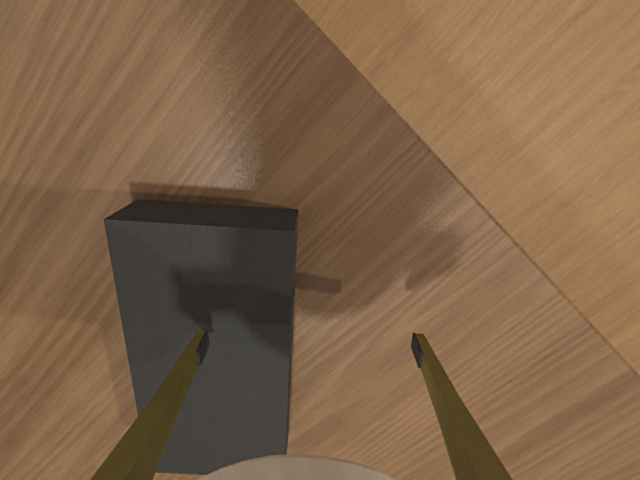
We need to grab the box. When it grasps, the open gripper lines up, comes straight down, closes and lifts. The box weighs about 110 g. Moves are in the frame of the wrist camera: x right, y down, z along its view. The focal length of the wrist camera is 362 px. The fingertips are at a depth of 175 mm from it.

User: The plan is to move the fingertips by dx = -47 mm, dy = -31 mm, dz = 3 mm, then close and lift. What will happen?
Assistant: It's held firmly, and lifts cleanly.

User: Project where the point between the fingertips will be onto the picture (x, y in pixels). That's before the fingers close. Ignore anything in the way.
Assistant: [214, 274]
